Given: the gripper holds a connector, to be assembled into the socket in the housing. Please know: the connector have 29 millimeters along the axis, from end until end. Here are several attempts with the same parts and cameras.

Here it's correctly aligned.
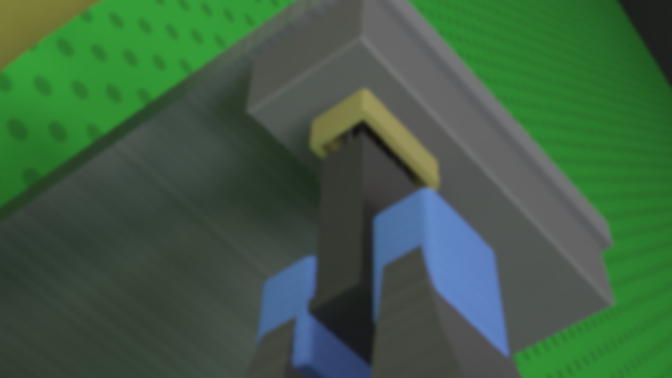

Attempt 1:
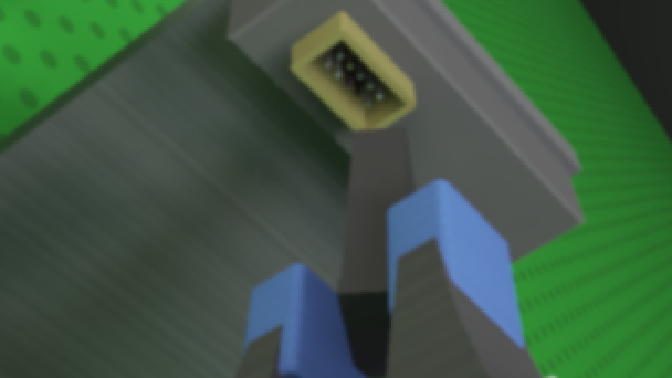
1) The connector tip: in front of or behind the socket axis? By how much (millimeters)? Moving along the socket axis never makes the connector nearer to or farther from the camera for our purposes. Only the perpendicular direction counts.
Behind, 5.6 mm

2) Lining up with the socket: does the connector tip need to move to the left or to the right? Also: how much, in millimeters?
Left, 3.9 mm

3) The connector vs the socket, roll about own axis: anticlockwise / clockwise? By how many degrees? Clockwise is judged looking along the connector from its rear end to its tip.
Clockwise, 30°

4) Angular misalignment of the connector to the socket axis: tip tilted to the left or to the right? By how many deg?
Right, 6°

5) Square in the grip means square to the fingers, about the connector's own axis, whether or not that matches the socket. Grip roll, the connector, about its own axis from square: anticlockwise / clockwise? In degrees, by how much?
Clockwise, 30°

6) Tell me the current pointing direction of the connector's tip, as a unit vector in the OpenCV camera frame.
[0.05, -0.55, 0.83]

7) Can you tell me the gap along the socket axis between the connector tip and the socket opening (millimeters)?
12.8 mm

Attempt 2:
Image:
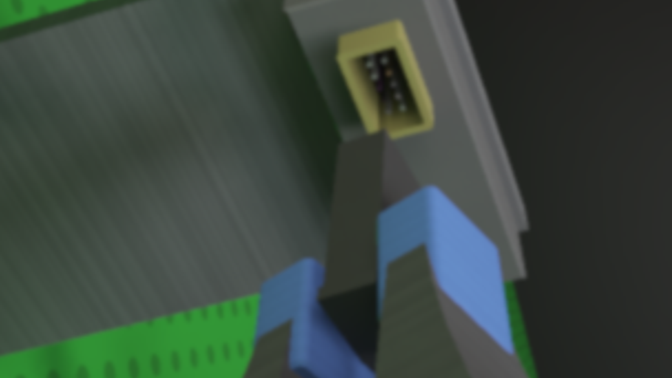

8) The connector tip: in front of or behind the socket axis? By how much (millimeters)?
Behind, 1.9 mm

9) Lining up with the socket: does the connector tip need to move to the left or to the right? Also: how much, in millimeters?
Right, 0.5 mm

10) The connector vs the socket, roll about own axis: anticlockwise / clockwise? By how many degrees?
Anticlockwise, 8°

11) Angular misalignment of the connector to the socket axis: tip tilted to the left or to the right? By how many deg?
Right, 3°

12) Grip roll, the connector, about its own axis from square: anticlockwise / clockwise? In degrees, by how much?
Clockwise, 12°

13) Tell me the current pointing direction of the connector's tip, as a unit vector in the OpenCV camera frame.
[0.05, -0.51, 0.86]

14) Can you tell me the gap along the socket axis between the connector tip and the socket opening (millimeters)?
17.3 mm

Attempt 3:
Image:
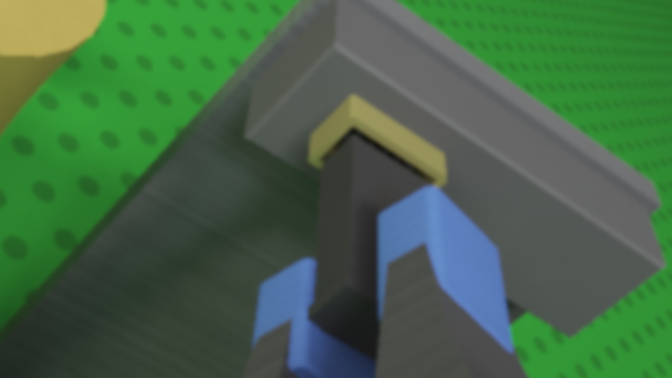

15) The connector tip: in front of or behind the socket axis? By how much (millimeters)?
0.0 mm

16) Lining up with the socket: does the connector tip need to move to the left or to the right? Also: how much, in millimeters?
0.0 mm

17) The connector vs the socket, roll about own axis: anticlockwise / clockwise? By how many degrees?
0°

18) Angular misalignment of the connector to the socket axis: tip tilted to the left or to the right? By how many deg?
0°

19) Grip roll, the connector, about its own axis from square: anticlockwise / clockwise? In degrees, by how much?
Anticlockwise, 13°

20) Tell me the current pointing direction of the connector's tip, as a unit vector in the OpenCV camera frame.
[0.00, -0.48, 0.88]

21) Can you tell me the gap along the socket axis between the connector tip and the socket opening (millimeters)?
1.2 mm

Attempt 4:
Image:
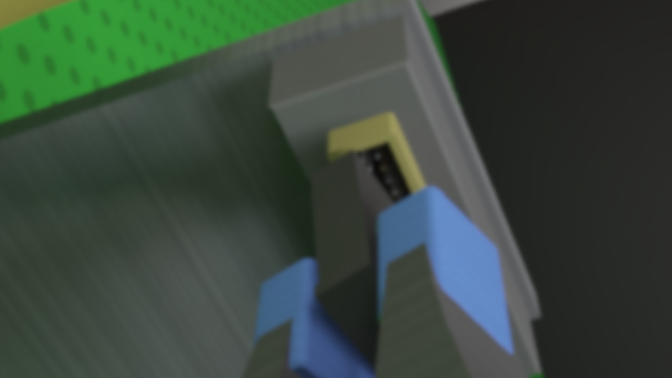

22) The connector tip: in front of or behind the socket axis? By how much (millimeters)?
In front, 0.5 mm

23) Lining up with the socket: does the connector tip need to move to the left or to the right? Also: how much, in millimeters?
Right, 3.3 mm

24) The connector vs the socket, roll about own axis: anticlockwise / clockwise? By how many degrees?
Anticlockwise, 12°

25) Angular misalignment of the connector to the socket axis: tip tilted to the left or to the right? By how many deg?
Left, 4°

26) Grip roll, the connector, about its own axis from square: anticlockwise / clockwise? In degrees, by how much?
Clockwise, 6°

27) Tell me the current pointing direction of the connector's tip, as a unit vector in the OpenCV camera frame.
[-0.09, -0.32, 0.94]

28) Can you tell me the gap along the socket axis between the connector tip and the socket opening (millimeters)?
2.3 mm
